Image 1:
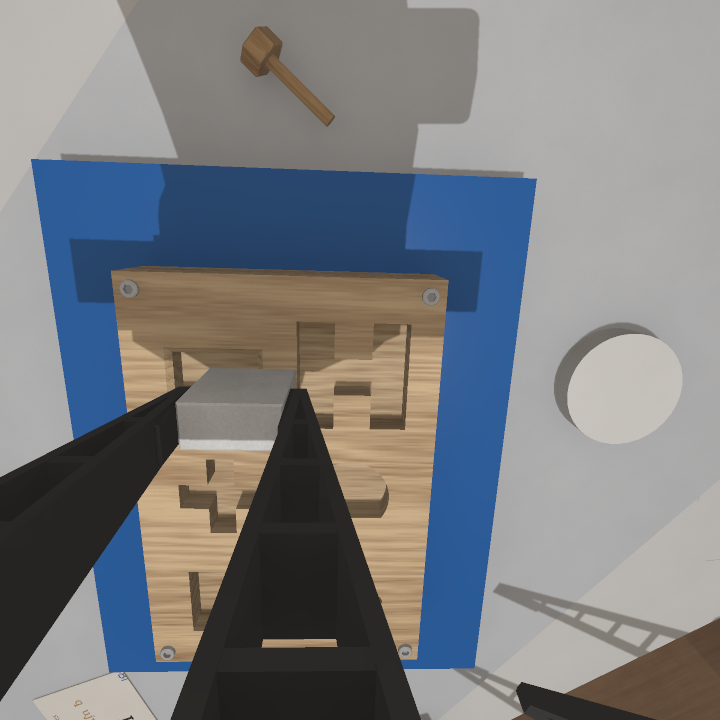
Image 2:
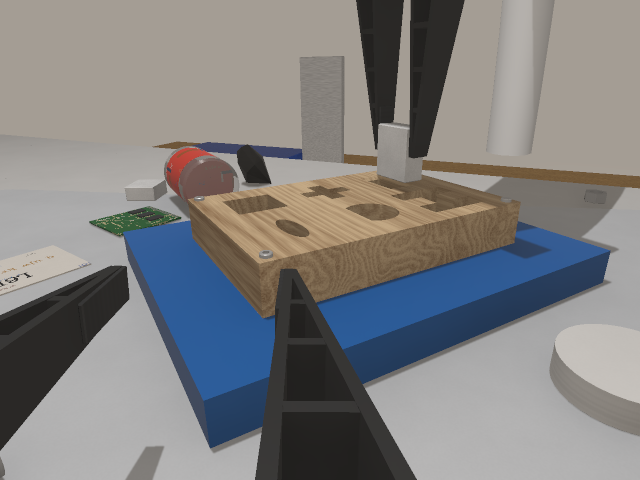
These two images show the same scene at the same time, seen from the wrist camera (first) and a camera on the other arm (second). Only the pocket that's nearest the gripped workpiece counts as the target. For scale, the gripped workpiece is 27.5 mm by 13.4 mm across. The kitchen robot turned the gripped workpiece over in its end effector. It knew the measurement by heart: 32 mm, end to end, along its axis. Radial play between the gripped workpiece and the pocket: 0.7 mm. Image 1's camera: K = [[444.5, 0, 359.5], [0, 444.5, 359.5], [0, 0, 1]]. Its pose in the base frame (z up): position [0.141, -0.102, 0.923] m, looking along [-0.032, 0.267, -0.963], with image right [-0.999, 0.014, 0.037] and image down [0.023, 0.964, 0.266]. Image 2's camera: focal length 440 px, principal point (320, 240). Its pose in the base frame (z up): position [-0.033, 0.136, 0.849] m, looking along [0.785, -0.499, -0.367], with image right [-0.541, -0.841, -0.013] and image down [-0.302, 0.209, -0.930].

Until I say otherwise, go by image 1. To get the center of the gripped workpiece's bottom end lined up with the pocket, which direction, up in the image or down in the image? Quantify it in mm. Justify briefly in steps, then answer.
Leading end at (254, 387), pocket at (214, 375)
Gap along the axis ≈ 6.0 mm
Pushed straight in, it lands at (257, 381)
Its miss has a component of 7.1 px down in the image
Scale that way ≈ 2.79 px/mm
Offset = 7.1 / 2.79 = 2.5 mm
So: up, 2.5 mm
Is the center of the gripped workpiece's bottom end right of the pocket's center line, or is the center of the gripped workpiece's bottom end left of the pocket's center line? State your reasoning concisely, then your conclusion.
Leading end at (254, 387), pocket at (214, 375)
Gap along the axis ≈ 6.0 mm
Pushed straight in, it lands at (257, 381)
Its miss has a component of 42.4 px right
Scale that way ≈ 2.95 px/mm
Offset = 42.4 / 2.95 = 14.4 mm
So: right
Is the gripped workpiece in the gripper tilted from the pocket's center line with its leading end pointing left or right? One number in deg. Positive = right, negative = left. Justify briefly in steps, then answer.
Leading end at (254, 387)
30 mm back along its center line: (232, 424)
If it were straight, that would be at (232, 424)
The difference has a component of 0.0 px right
At about 3.8 px/mm, that's 0.0 / 3.8 = 0.0 mm
Its tail end leans asin(0.0 / 30) = 0° that way
So: 0
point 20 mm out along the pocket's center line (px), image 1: (195, 395)
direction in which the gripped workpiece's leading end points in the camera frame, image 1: [-0.04, -0.27, 0.96]
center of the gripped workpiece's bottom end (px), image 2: (398, 177)
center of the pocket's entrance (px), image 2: (386, 181)
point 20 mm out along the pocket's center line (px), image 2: (387, 151)
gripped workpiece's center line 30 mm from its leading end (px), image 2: (400, 129)
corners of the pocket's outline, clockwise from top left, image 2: (364, 178), (381, 176), (409, 184), (391, 187)
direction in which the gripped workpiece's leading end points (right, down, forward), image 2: [0.01, 0.93, 0.37]
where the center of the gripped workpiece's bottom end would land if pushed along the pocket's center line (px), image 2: (397, 186)
